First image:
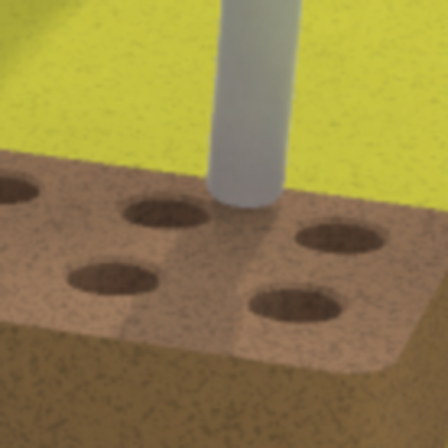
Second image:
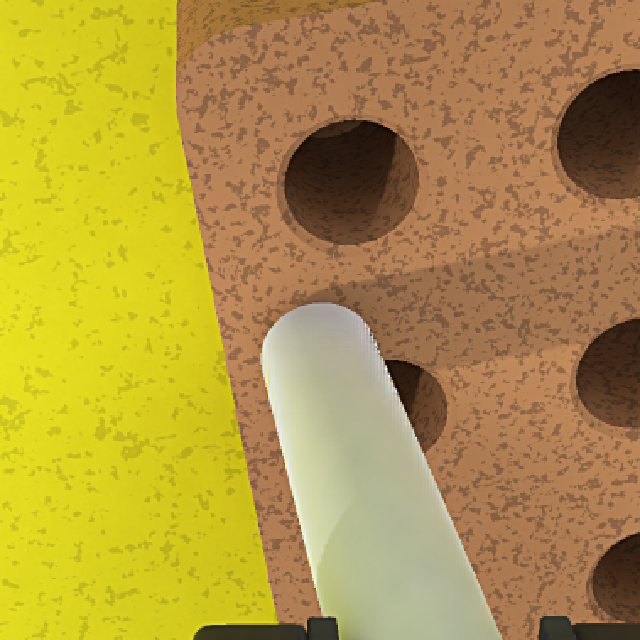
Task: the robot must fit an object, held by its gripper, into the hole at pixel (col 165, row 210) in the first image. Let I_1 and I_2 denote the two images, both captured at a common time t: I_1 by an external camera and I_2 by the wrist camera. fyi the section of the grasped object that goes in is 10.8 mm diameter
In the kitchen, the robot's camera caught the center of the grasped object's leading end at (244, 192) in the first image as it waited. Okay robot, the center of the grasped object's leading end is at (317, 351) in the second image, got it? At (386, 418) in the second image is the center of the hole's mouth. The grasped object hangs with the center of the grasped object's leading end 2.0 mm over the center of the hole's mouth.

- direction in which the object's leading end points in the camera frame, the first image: [-0.05, 0.81, 0.58]
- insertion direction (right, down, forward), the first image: [-0.03, 0.85, 0.52]
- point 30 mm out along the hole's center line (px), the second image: (432, 610)
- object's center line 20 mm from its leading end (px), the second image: (350, 453)
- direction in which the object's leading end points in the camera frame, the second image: [-0.05, -0.40, 0.92]
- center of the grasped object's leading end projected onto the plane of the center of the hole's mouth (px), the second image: (315, 341)
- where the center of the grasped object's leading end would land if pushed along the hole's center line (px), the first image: (243, 205)
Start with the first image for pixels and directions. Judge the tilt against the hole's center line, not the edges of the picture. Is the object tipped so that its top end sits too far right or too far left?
right
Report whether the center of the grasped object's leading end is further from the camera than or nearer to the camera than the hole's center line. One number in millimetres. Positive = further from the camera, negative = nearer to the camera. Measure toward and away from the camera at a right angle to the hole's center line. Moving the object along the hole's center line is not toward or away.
3.0
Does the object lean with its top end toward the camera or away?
toward
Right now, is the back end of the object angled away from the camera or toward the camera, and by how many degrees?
Toward the camera, 4 degrees
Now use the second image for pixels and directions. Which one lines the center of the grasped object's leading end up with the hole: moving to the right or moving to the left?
right
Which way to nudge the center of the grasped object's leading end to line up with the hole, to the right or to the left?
right
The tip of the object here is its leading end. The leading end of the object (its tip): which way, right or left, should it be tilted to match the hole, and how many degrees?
Right, 4°
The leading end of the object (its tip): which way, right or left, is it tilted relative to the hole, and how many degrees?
Left, 4°
